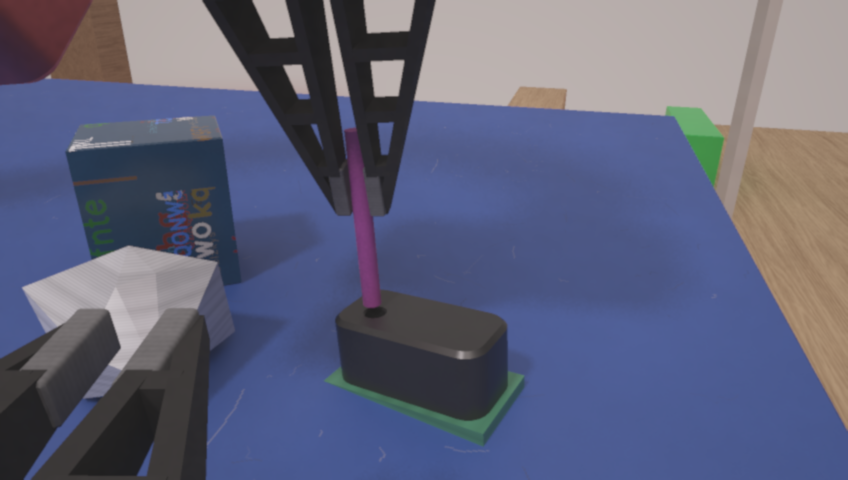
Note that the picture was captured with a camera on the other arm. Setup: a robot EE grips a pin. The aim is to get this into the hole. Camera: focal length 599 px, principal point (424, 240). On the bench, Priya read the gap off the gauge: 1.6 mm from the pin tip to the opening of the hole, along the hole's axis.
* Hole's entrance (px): (375, 312)
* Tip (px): (372, 303)
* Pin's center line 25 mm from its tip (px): (365, 234)
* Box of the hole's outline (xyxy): [364, 307, 385, 317]
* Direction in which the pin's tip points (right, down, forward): [0.06, 0.93, 0.37]
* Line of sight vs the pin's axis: 63 degrees
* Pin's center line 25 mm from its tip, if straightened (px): (365, 234)
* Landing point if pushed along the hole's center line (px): (372, 307)
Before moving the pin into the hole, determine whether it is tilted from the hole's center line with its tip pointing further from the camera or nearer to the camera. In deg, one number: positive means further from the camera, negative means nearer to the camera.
0
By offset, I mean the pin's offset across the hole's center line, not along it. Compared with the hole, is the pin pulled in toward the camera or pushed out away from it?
Pushed out
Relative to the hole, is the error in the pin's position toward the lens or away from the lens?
Away from the lens
